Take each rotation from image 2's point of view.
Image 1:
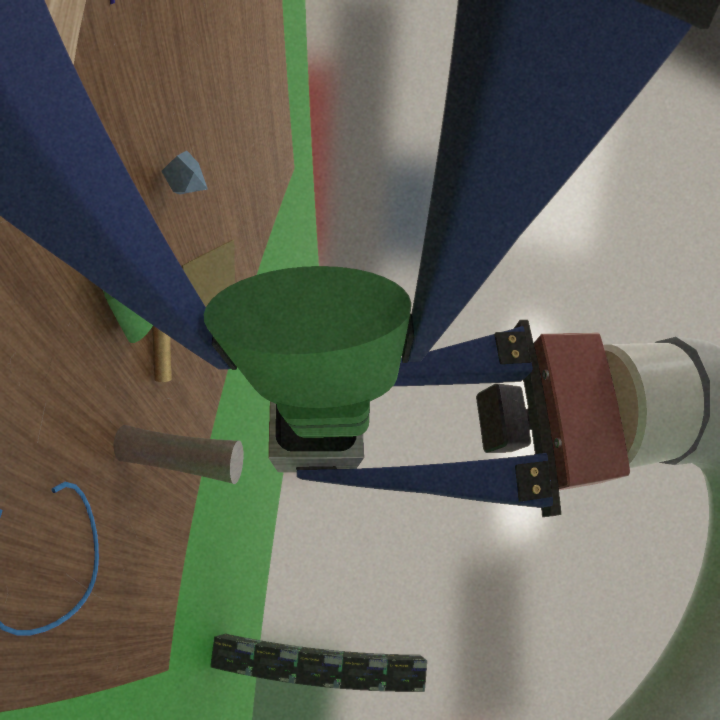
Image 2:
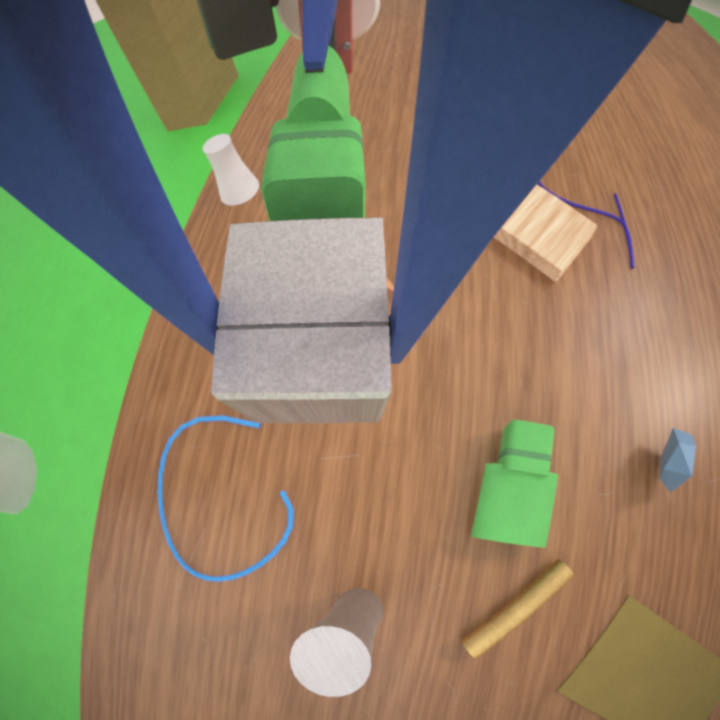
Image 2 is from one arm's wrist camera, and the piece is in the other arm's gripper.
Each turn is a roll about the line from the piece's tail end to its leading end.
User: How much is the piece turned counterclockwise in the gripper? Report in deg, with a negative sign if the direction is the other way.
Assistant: 0
